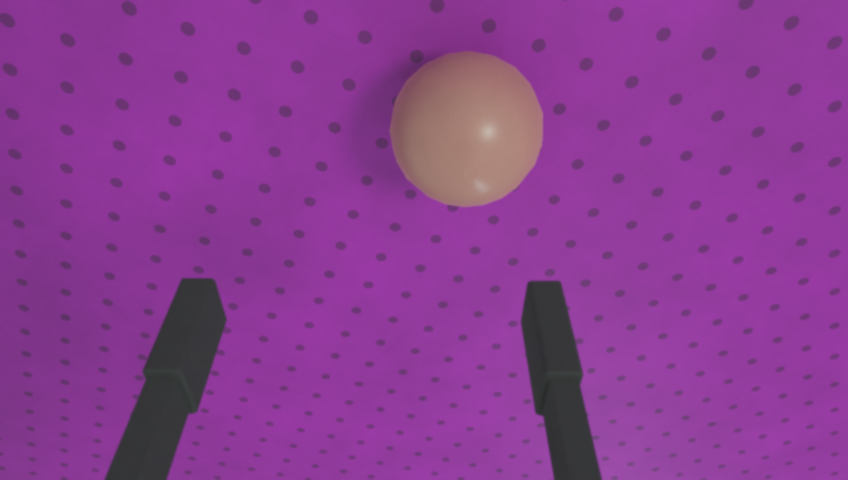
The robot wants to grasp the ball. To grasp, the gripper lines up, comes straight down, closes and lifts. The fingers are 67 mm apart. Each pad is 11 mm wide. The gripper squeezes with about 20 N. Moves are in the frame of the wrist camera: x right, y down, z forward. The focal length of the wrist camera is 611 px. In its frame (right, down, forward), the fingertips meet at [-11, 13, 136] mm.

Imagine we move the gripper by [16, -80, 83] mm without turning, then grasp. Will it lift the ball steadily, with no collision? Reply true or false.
false
